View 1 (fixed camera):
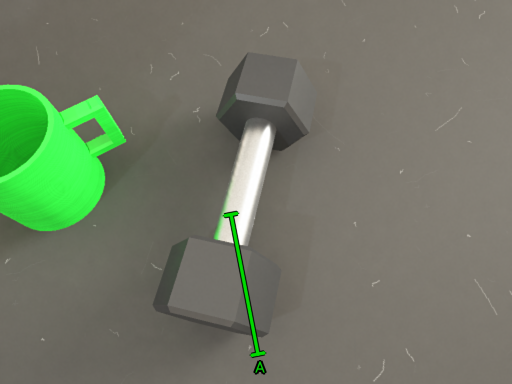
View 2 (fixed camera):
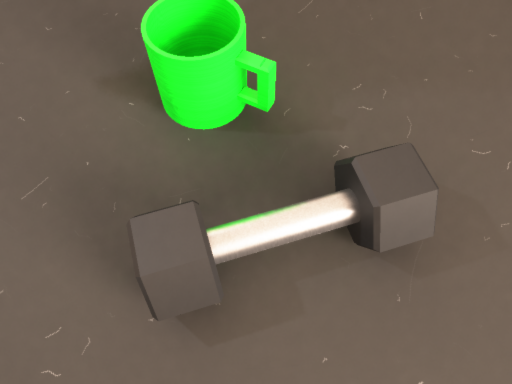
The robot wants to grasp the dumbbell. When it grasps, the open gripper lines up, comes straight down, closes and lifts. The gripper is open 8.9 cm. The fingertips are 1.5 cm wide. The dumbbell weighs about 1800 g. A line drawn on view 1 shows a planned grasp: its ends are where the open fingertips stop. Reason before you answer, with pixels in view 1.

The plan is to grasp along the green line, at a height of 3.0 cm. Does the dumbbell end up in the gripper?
Open fingertips: (230, 214) and (257, 354)
Way in: a finger hits the dumbbell at (237, 203).
Answer: No
